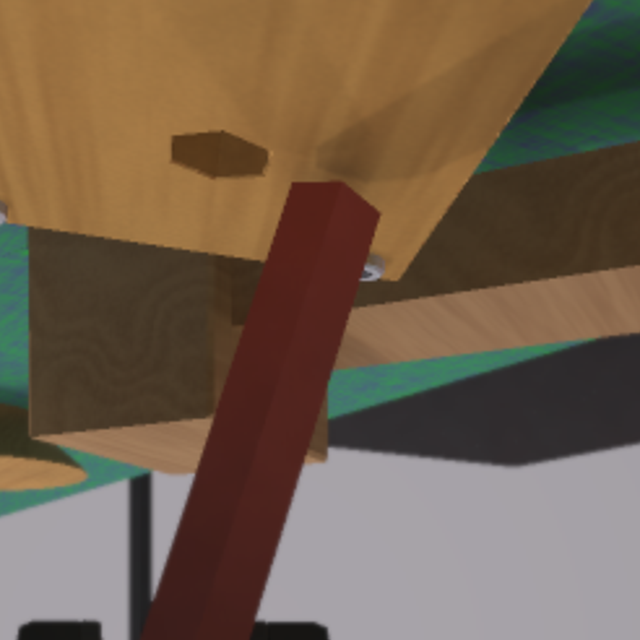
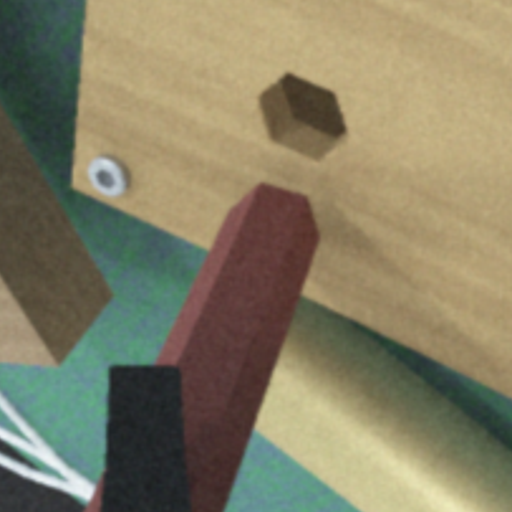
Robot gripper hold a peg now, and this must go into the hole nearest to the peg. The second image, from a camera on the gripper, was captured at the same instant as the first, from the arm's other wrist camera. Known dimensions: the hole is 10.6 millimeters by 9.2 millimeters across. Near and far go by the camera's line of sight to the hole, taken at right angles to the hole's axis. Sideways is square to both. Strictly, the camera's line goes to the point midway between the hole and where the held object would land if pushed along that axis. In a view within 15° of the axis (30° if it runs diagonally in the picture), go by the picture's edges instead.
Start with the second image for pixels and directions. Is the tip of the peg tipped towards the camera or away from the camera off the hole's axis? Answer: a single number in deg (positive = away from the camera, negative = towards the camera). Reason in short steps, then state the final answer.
Tip at [274, 223]
30 mm back along its center line: [207, 385]
If it were straight, that would be at [131, 403]
The difference has a component of 50.5 px towards the camera
At about 6.71 px/mm, that's 50.5 / 6.71 = 7.5 mm
Its back end leans asin(7.5 / 30) = 14° that way, so its tip points away from the camera
So: 14

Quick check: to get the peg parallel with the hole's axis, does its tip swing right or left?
Right

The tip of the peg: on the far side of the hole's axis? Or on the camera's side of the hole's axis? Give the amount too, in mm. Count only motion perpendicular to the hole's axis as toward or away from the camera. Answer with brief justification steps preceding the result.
The second image: tip at [274, 223], hole at [302, 118]
The first image: tip at [330, 213], hole at [219, 156]
Let g be the gap along the axis, d the offset away from the second image's camera, and s the offset to the right in the second image
s ≈ 4.8 mm
In the second image it looks 10.4 mm out along the axis: 0.64 g + 0.77 d - 0.02 s = 10.4
In the first image it looks 3.5 mm out along the axis: 0.92 g + 0.15 d - 0.37 s = 3.5
Solving: g = 4.1 mm, d = 10.3 mm
So: Far side, 10.3 mm

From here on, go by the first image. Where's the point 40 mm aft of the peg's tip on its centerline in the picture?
[208, 597]

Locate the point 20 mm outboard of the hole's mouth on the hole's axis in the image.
[192, 364]

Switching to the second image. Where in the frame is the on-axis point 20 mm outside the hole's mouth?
[211, 223]

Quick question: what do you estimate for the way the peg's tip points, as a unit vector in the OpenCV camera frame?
[0.25, -0.64, 0.73]

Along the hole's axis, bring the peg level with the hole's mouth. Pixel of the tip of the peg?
[291, 203]

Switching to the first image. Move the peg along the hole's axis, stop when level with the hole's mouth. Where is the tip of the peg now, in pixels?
[336, 170]

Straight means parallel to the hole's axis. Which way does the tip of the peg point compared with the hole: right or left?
Right

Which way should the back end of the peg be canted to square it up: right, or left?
It should be canted right.
